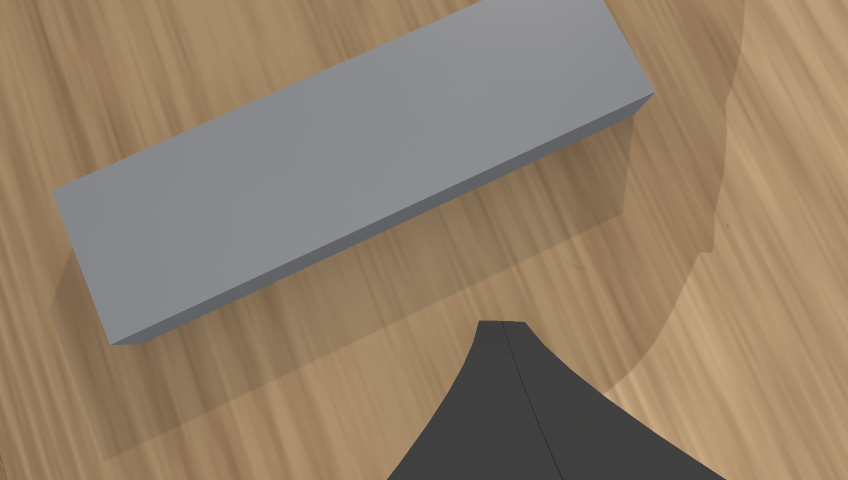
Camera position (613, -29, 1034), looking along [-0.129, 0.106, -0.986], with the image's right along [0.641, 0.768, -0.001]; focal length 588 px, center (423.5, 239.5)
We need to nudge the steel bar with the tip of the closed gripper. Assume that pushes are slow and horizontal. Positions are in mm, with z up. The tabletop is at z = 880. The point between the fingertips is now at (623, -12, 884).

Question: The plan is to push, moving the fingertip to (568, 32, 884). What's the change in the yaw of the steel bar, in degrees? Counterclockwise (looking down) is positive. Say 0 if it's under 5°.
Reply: 22
